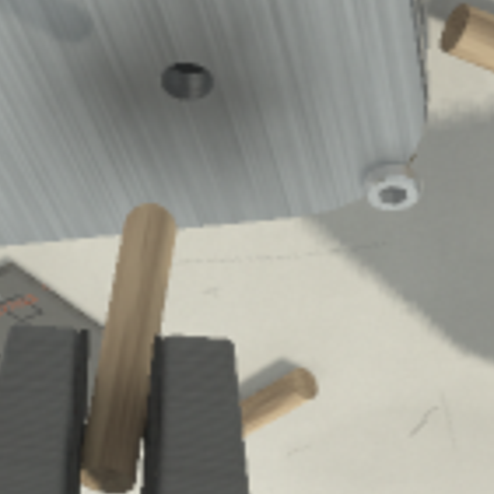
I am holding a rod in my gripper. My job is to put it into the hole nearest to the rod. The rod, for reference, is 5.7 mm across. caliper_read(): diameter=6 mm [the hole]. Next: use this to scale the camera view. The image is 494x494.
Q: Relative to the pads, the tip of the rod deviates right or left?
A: right
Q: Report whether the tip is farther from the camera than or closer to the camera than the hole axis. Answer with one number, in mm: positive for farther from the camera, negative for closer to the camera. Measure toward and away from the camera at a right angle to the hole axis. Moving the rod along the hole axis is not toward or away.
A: 0.8
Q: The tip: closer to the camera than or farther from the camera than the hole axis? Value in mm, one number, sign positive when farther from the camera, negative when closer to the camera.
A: 0.8
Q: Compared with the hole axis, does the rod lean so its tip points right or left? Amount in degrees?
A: 3° right
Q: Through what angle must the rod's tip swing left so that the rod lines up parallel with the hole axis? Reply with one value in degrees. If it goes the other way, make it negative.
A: 3
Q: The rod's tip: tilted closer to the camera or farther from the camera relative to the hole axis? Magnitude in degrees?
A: 0°
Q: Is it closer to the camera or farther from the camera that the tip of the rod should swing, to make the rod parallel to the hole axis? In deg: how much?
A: 0°
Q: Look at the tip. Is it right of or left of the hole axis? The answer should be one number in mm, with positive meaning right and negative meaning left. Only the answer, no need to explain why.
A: -2.2
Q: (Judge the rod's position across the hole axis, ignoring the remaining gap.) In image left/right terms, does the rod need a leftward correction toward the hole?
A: No
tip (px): [153, 209]
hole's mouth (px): [186, 81]
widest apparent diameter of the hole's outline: 54 px
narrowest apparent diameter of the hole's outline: 37 px
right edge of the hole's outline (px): [213, 84]
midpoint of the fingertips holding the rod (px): [118, 377]
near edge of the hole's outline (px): [188, 62]
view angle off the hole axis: 48°
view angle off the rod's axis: 53°
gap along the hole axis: 17.3 mm
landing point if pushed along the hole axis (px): [166, 84]
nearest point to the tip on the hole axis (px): [174, 206]
